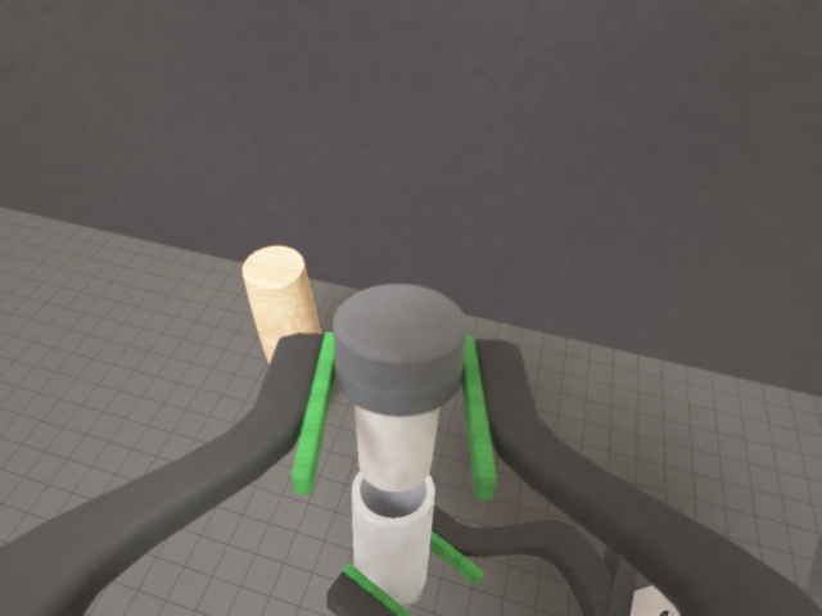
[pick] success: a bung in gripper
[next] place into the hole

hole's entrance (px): (393, 488)
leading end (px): (395, 461)
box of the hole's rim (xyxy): [359, 461, 426, 518]
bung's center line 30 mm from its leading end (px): (400, 331)
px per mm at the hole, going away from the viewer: 3.7
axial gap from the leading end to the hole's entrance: 21.6 mm
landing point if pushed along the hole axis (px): (392, 530)
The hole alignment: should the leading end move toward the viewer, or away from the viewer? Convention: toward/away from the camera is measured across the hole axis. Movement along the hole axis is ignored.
away
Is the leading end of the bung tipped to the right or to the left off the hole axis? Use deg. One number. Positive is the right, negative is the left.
0
